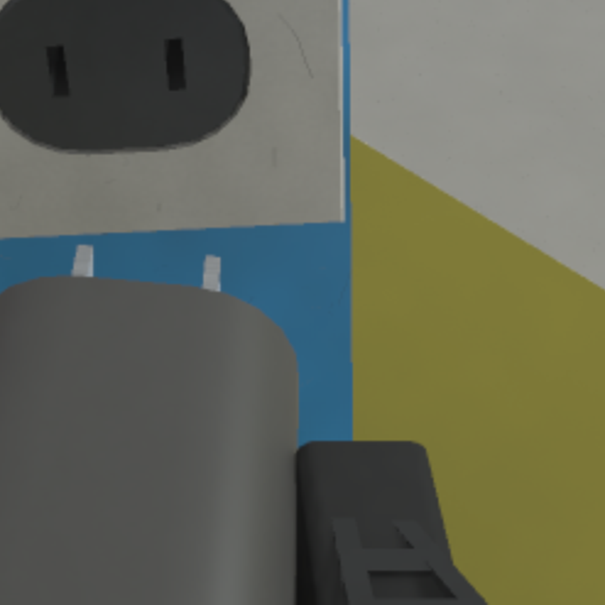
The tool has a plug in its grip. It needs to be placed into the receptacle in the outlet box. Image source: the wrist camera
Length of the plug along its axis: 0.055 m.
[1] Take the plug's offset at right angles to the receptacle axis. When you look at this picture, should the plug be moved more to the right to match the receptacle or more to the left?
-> left

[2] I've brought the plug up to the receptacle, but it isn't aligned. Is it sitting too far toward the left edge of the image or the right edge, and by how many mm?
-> The right edge, 4.1 mm

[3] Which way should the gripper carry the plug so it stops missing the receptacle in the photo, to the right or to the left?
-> It should carry it to the left.

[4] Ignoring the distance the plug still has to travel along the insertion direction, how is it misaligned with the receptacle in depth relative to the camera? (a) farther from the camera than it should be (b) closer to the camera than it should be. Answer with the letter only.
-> a

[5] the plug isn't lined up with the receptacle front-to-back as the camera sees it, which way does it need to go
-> forward, toward the camera

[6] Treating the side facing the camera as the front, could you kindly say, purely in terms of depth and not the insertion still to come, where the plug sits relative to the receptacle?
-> Behind it

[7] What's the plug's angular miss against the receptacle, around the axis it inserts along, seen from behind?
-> 6 degrees clockwise

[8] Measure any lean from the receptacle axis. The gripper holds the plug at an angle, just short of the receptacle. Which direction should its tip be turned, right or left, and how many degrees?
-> Left, 5 degrees

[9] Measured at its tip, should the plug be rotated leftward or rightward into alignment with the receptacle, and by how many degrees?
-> Leftward, 5°

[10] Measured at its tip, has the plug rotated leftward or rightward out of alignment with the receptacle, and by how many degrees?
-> Rightward, 5°
